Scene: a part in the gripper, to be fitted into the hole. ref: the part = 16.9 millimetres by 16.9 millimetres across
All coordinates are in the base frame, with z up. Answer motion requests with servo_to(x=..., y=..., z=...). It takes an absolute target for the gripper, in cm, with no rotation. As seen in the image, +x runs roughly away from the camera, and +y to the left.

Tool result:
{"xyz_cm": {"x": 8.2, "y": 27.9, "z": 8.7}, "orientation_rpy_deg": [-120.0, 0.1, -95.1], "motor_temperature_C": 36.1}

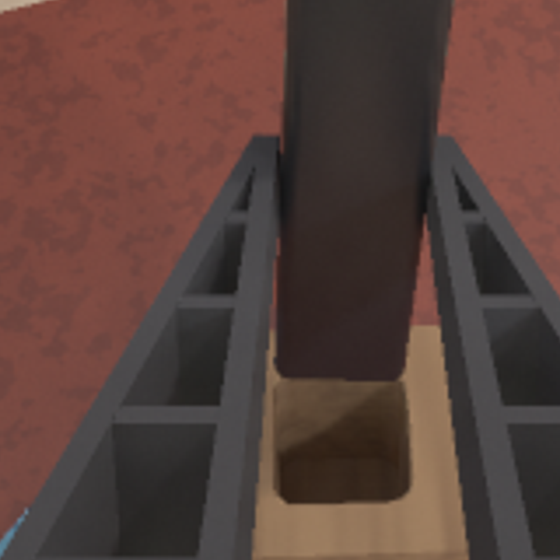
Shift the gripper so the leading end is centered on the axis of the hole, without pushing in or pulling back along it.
servo_to(x=7.6, y=27.9, z=8.7)
